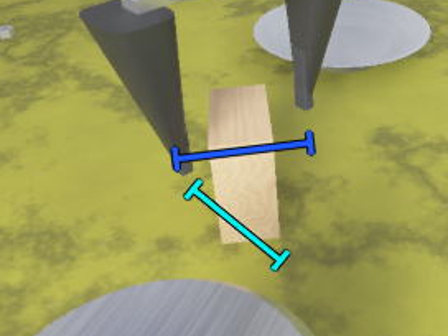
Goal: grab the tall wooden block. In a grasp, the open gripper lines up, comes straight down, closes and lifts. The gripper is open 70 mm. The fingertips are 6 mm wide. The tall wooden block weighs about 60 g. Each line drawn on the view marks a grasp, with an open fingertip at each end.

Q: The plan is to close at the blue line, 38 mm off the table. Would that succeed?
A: Yes.
